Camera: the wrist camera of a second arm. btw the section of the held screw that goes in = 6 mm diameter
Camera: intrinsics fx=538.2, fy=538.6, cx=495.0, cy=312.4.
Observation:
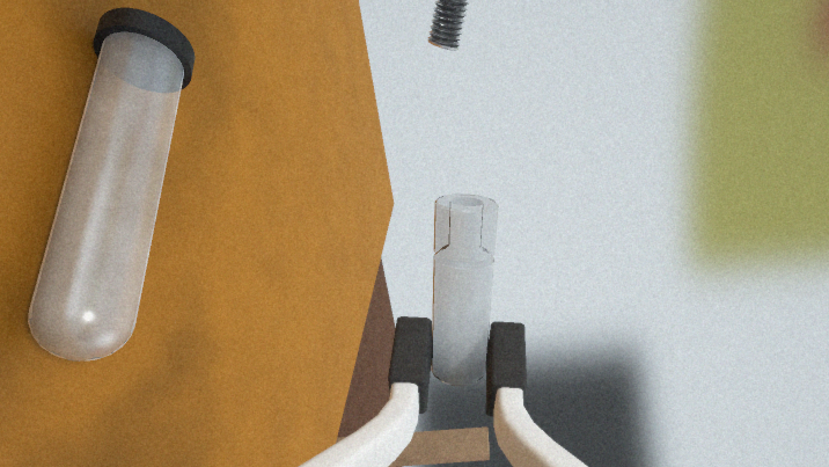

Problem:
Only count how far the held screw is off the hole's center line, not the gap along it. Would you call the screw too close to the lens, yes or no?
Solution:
No
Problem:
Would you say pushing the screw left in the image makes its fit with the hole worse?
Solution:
Yes
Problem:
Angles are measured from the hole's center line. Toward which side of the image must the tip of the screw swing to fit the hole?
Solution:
Right
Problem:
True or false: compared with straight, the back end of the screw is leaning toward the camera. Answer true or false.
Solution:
true
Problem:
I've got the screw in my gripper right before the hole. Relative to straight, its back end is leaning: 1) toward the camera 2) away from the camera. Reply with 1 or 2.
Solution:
1
